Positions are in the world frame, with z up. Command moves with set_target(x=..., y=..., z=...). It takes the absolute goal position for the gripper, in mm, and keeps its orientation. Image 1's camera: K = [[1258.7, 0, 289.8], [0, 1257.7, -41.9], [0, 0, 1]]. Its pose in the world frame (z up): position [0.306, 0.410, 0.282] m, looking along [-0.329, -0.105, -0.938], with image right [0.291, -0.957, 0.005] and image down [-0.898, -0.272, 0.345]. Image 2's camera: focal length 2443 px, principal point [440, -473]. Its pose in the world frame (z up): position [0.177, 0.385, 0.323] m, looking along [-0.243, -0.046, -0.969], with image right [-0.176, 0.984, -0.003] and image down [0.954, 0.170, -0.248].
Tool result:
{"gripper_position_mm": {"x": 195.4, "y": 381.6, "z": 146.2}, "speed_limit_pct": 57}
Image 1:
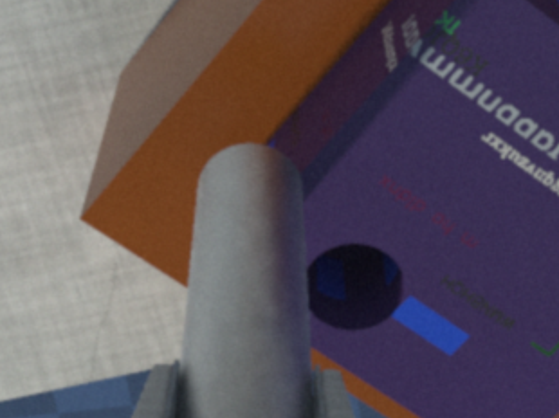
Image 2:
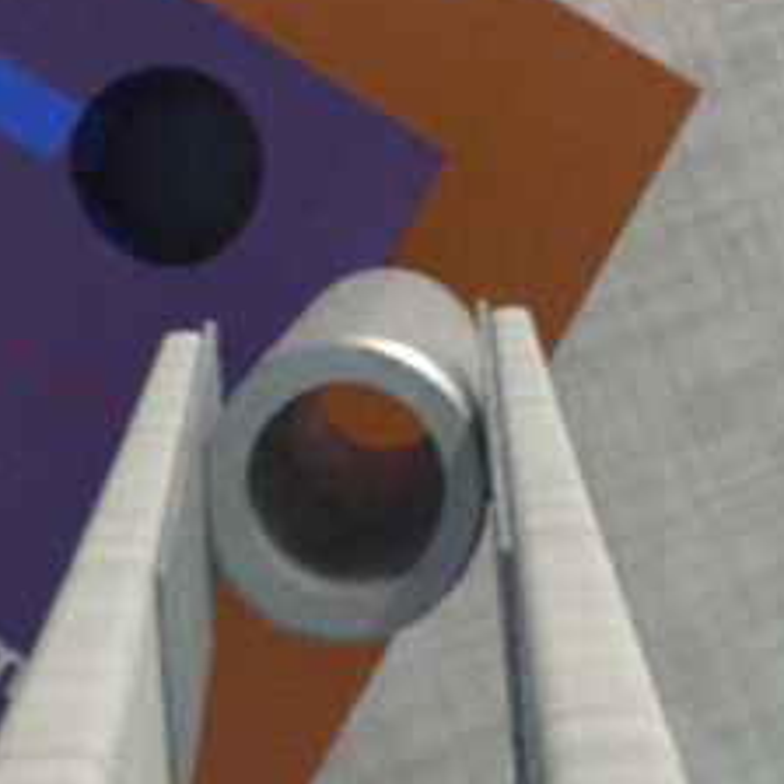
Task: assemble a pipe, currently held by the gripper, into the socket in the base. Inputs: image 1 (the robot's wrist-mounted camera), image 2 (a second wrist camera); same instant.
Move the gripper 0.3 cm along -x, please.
set_target(x=192.4, y=381.6, z=146.2)

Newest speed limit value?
57%

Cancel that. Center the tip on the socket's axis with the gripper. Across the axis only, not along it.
set_target(x=181.5, y=358.4, z=146.2)
